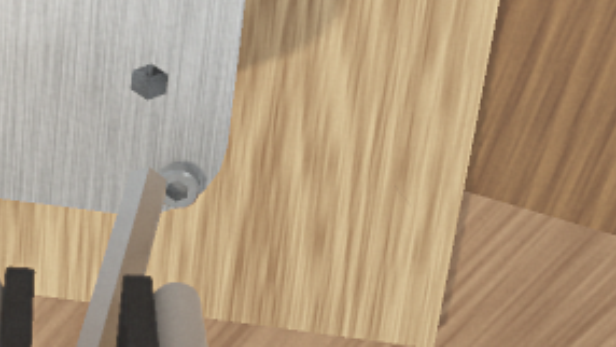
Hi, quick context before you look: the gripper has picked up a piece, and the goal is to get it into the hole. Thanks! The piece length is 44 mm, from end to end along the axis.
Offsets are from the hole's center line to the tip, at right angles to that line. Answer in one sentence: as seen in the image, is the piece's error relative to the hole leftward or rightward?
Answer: Its error is rightward.
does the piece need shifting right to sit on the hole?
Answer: no
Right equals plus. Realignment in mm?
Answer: -0.7 mm
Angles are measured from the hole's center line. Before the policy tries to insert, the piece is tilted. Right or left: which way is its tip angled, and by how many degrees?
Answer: Right, 7.0 degrees
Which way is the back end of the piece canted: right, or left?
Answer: It's canted left.
